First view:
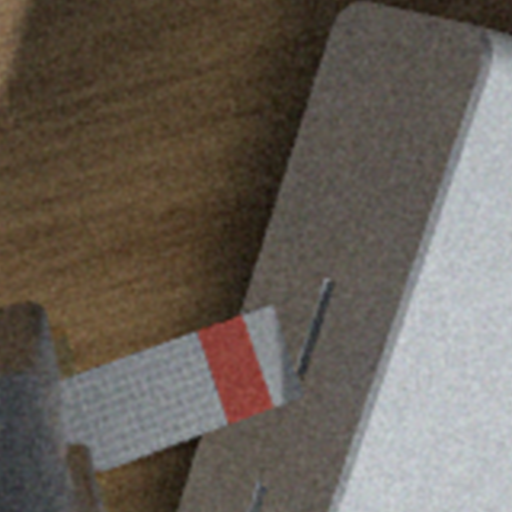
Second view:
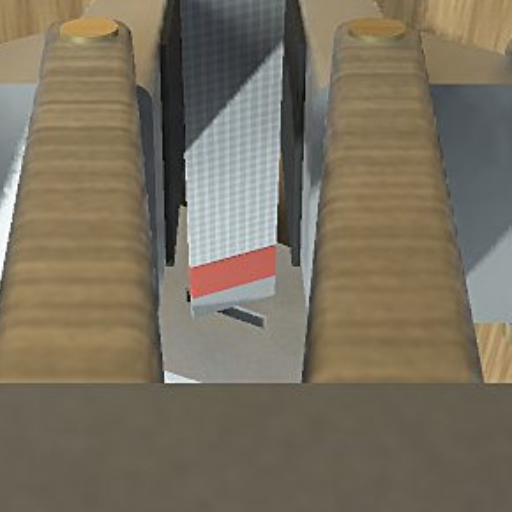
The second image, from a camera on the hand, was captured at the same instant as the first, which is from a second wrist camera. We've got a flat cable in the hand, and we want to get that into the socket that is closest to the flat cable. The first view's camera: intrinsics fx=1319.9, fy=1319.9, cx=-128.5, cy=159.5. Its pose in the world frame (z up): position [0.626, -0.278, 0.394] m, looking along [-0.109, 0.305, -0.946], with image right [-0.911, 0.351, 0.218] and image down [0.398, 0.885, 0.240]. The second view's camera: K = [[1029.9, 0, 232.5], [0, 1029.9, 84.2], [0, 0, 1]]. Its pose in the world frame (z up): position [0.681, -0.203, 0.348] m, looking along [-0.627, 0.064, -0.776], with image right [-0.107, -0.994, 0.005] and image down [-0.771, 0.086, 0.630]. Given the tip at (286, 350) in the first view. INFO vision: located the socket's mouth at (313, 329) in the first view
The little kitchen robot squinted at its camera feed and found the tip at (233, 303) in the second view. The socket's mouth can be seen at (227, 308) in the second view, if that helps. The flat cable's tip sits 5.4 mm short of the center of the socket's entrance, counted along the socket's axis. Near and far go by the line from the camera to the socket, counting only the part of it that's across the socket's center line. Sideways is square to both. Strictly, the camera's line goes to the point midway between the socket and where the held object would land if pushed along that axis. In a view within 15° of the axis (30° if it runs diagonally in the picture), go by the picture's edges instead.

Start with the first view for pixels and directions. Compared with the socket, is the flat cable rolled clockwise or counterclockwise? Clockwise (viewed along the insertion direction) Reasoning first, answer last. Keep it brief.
Across its tip, its midline runs from (270, 304) to (302, 395)
Matched to the socket, that would run from (278, 307) to (293, 391)
So it's rolled about 20° counterclockwise
Final answer: counterclockwise
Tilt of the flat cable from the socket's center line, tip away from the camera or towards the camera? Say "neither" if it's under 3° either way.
towards
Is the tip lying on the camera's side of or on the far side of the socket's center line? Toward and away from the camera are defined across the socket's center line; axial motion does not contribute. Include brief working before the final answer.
The first view: tip at (286, 350), socket at (313, 329)
The second view: tip at (233, 303), socket at (227, 308)
Let g be the gap along the axis, d the offset away from the first view's camera, and s the offset downward in the first view
s ≈ 3.1 mm
In the first view it looks 2.7 mm out along the axis: 0.82 g + 0.57 d - 0.01 s = 2.7
In the second view it looks 0.1 mm across the axis (right is positive): -0.73 d - 0.68 s = 0.1
Solving: g = 5.4 mm, d = -3.0 mm
Final answer: camera's side
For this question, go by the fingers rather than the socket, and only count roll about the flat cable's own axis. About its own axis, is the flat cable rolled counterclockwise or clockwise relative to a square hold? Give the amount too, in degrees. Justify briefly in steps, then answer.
Across its tip, its midline runs from (270, 304) to (302, 395)
Square in the fingers, that would run from (278, 307) to (293, 391)
So it's rolled about 20° counterclockwise
Final answer: counterclockwise, 20°
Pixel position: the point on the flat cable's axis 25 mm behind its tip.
(96, 420)
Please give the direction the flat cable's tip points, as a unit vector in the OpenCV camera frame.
[0.94, -0.31, 0.16]
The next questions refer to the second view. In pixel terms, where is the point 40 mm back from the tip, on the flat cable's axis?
(233, 71)
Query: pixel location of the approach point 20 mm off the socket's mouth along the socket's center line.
(303, 222)
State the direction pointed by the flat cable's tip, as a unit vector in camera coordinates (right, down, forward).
[0.00, 0.76, 0.64]
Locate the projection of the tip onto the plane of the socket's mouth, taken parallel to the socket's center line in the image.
(213, 326)
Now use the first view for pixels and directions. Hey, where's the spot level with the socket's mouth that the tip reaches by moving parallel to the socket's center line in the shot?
(325, 357)
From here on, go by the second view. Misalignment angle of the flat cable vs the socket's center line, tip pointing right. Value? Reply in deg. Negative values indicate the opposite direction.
24
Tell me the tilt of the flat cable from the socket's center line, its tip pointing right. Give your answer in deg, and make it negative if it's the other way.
24
